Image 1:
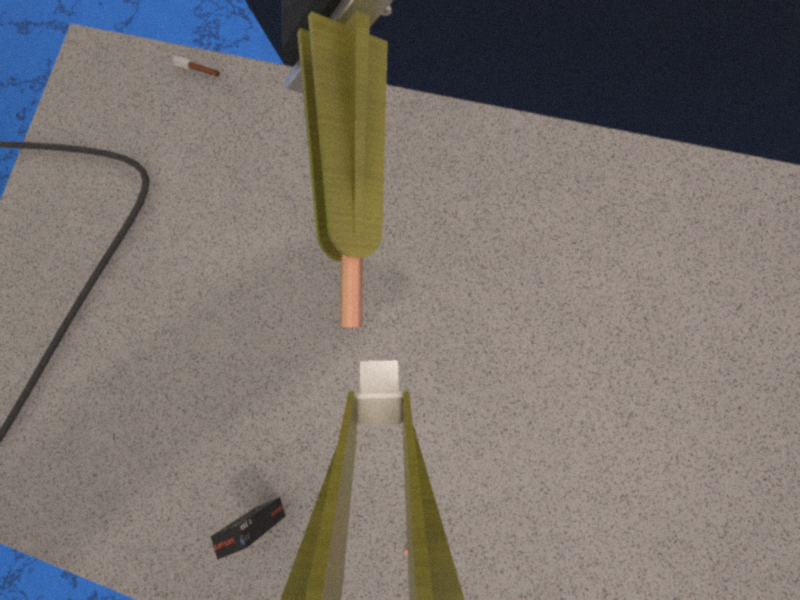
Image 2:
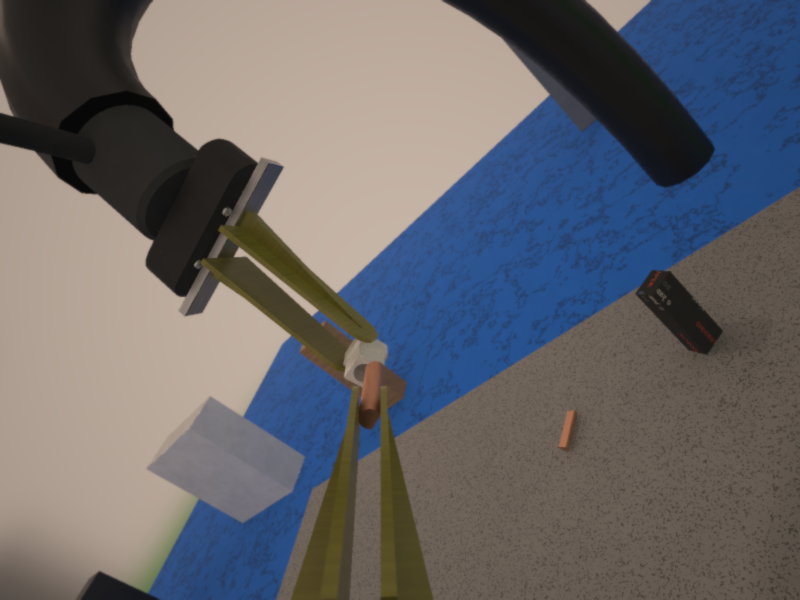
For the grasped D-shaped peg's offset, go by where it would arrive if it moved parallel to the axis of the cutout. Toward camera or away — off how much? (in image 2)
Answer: 9.7 mm toward the camera.

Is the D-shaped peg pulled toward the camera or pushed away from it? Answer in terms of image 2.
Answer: pulled

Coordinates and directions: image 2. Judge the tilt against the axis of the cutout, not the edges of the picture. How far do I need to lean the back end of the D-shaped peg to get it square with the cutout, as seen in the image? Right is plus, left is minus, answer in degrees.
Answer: 2°

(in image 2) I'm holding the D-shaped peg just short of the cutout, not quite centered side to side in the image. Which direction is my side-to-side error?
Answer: Rightward.

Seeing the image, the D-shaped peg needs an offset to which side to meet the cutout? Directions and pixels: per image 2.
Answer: The left
